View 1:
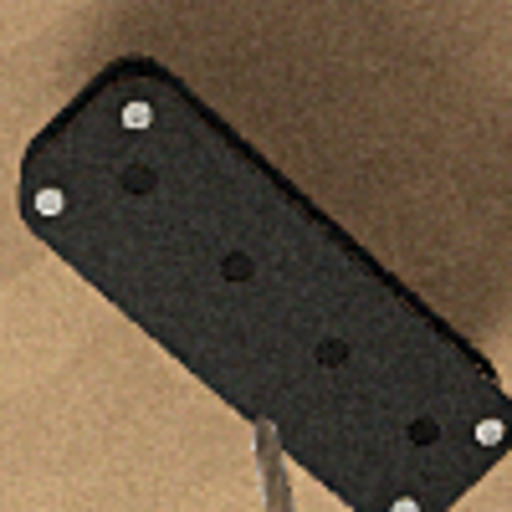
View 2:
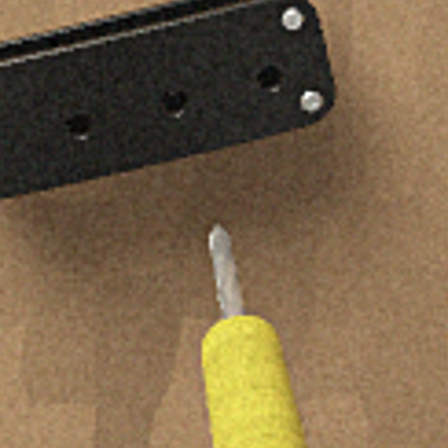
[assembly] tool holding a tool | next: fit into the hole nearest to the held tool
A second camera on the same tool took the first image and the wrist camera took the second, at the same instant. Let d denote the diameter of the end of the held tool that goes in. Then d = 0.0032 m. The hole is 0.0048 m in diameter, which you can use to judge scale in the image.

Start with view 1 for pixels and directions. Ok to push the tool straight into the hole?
Not yet. Shift the tool 1.1 mm right and 3.5 mm away from the camera. Then slide it straight in.
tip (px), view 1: (260, 416)
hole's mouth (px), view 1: (238, 267)
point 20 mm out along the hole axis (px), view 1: (248, 315)
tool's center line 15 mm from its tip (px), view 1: (271, 472)
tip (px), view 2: (216, 226)
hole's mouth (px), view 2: (174, 103)
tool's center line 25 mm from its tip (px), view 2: (230, 296)
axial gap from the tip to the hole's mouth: 62.1 mm
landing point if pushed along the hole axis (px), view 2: (192, 104)
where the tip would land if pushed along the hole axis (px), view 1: (225, 247)
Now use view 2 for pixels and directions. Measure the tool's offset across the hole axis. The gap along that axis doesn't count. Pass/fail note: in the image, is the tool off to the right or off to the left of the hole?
Off to the right
